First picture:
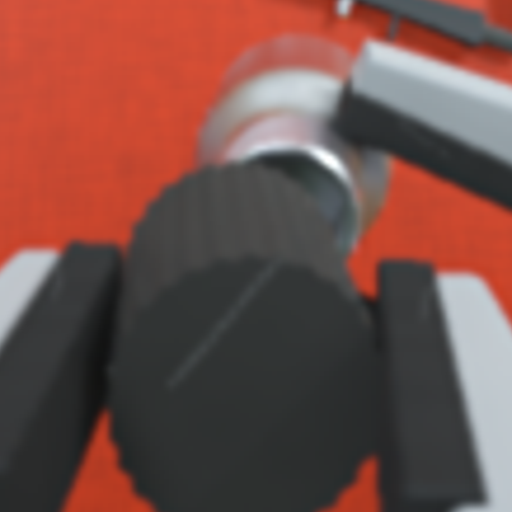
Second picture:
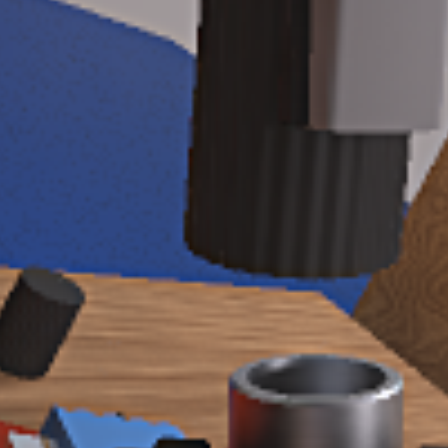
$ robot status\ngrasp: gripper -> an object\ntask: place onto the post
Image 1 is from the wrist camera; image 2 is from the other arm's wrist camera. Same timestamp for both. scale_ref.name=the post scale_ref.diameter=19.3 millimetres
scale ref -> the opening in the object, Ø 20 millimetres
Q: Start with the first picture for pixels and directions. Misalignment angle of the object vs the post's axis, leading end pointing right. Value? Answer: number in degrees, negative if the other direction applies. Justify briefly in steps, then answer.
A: Leading end at [231, 269]
30 mm back along its center line: [247, 394]
If it were straight, that would be at [200, 399]
The difference has a component of 46.0 px right
At about 11.27 px/mm, that's 46.0 / 11.27 = 4.1 mm
Its back end leans asin(4.1 / 30) = 8° that way, so its leading end points left
=> -8
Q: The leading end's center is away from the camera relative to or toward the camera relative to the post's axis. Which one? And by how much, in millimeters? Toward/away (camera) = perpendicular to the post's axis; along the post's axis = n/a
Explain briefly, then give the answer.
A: The first picture: leading end at [231, 269], post at [284, 219]
The second picture: leading end at [292, 244], post at [316, 375]
Let g be the gap along the axis, d the offset away from the first picture's camera, and s the offset to the right in the first picture
s ≈ -5.3 mm
In the first picture it looks 6.1 mm out along the axis: 0.32 g + 0.95 d + 0.05 s = 6.1
In the second picture it looks 14.4 mm out along the axis: 0.96 g - 0.05 d - 0.26 s = 14.4
Solving: g = 13.7 mm, d = 2.1 mm
=> Away, 2.1 mm
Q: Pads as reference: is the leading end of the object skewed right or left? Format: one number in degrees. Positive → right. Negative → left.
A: -8
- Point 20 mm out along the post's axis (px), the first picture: [276, 281]
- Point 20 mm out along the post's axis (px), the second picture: [320, 194]
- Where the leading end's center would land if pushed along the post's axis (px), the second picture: [289, 363]
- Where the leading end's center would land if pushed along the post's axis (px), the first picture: [240, 228]
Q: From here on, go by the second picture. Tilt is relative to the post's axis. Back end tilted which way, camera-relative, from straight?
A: Toward the camera.
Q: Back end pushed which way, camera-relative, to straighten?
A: Away from the camera.
